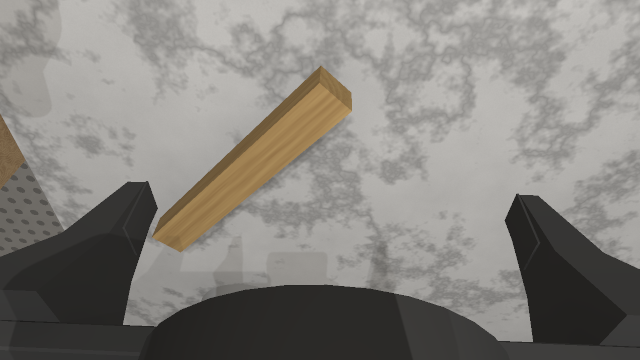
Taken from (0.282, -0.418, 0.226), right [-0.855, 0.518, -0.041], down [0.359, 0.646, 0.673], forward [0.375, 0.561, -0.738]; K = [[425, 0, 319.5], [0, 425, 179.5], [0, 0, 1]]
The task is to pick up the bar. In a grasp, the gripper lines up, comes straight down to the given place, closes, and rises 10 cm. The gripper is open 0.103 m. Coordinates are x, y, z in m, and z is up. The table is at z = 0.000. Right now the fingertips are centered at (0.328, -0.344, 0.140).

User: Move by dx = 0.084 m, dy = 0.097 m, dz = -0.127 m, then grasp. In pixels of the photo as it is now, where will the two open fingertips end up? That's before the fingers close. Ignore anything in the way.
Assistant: (229, 195) and (373, 200)

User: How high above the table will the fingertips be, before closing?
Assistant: 0.013 m

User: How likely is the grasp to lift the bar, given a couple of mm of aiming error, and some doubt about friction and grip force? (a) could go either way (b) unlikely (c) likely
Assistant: b

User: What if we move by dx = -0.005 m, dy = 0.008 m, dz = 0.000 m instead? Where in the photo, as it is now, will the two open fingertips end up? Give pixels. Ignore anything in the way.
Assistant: (186, 206) and (536, 218)

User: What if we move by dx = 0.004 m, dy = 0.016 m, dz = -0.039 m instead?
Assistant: (211, 154) and (481, 162)
